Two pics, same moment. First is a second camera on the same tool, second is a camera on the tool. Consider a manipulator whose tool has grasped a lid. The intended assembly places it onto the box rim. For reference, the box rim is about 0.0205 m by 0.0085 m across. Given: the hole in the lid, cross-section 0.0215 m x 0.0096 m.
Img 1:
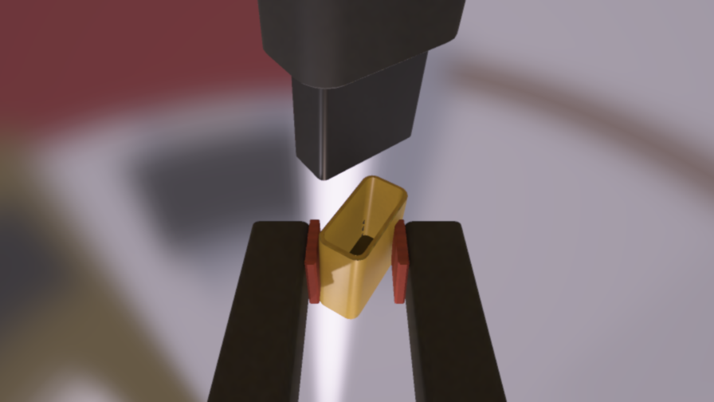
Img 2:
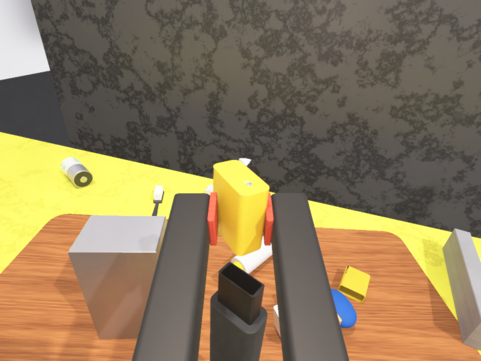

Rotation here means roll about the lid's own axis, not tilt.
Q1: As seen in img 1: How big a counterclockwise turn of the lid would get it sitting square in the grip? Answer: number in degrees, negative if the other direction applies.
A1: 30
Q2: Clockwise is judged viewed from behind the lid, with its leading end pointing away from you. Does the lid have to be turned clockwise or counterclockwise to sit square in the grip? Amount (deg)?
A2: Clockwise, 30°
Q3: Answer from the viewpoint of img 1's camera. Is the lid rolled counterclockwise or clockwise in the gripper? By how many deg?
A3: Clockwise, 30°
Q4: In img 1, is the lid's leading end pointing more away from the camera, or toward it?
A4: Toward
